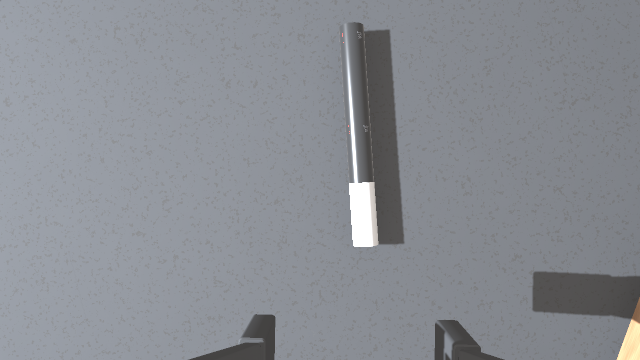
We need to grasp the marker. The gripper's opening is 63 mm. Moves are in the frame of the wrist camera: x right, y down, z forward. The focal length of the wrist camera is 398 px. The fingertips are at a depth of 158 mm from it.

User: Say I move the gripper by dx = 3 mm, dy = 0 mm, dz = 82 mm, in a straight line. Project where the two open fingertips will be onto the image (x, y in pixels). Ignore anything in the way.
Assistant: (294, 288) and (399, 291)

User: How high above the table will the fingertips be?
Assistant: 25 mm

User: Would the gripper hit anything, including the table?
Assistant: No.
